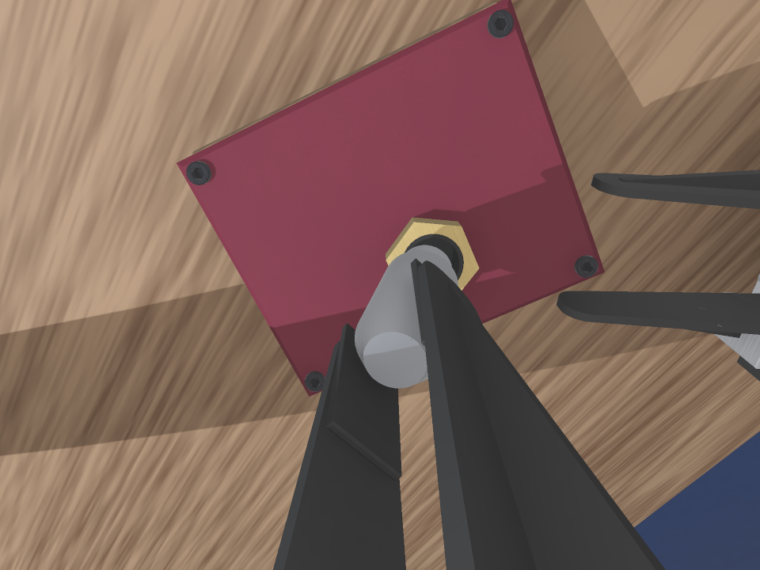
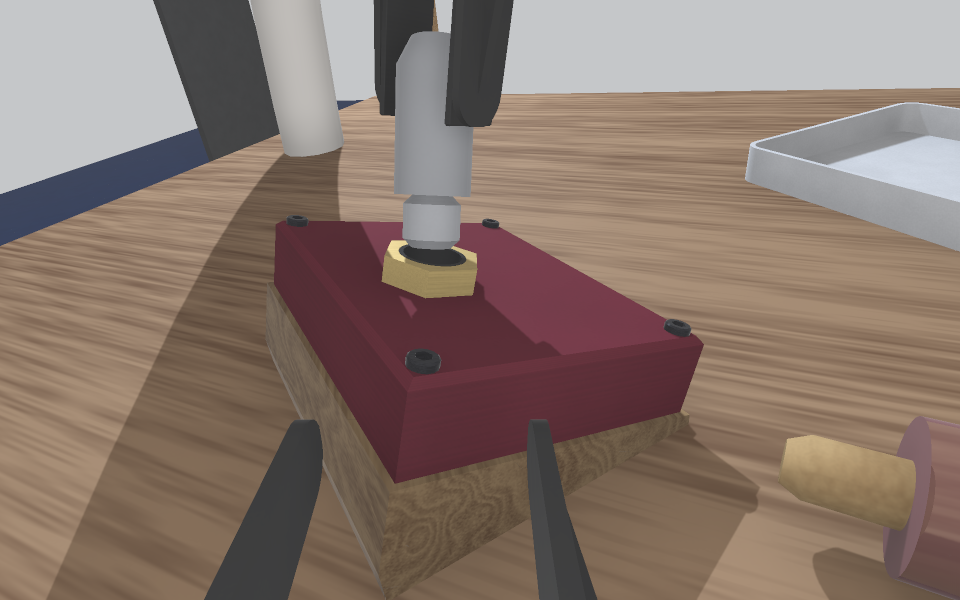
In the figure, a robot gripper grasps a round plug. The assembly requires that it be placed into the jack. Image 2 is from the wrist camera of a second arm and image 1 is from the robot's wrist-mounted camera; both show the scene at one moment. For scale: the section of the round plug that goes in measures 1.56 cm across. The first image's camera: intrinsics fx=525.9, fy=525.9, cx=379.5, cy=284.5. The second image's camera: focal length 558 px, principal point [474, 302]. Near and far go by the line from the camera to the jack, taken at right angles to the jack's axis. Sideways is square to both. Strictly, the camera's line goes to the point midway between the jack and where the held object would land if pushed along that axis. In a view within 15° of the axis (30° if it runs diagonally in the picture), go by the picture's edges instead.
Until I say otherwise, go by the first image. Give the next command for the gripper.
Swing the round plug's rear end 13 degrees right, pivoting on its leading end. Move the round plug 2 mm right. Then push it straight in.
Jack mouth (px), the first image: [432, 264]
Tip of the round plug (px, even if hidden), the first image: [426, 267]
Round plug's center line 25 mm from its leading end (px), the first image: [414, 302]
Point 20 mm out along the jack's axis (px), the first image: [440, 284]
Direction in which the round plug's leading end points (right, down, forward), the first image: [0.20, -0.39, 0.90]
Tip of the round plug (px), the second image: [431, 247]
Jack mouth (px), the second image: [432, 254]
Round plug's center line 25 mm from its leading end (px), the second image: [433, 153]
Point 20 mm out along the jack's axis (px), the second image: [443, 181]
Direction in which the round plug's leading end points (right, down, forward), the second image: [-0.04, 0.98, 0.19]
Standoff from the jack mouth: 1 mm
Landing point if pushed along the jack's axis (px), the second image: [430, 251]
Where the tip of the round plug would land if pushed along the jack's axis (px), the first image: [426, 266]
